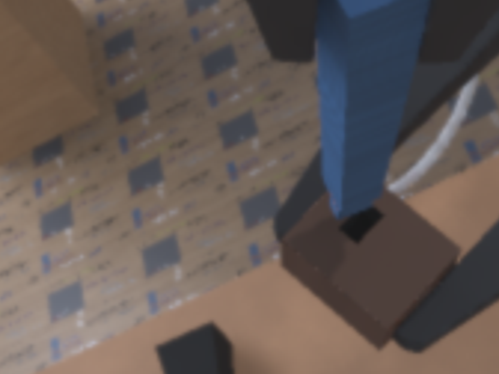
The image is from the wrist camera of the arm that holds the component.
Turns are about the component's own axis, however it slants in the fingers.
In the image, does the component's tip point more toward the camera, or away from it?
away
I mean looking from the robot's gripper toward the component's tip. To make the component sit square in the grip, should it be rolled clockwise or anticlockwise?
clockwise
